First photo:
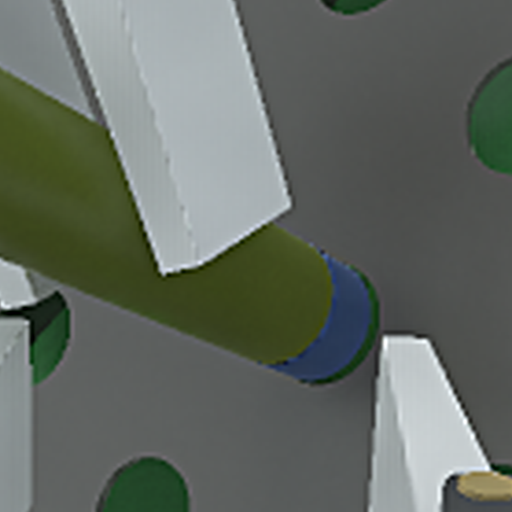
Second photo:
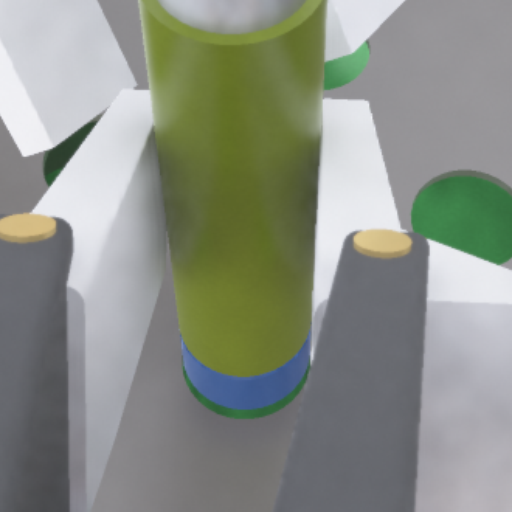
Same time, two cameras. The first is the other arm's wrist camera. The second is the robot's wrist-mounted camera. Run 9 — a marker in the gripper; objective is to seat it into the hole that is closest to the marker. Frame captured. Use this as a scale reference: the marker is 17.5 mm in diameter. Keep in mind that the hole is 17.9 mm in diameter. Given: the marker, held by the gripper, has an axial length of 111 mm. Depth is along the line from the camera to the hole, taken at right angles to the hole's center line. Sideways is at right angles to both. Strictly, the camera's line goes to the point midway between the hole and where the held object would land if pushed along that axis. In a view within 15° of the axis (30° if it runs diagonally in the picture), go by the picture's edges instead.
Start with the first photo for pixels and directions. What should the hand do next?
It's lined up and straight, so guide it straight in.
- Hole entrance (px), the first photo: [324, 323]
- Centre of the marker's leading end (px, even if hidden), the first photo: [319, 321]
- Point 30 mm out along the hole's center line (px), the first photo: [199, 262]
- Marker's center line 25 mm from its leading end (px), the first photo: [216, 271]
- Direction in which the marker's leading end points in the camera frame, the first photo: [0.51, 0.24, 0.83]
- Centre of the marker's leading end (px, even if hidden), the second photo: [246, 353]
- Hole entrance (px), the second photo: [246, 358]
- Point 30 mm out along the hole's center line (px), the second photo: [243, 248]
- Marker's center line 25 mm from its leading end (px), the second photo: [243, 262]
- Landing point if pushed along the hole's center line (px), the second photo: [246, 357]
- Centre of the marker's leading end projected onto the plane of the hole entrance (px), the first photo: [324, 324]
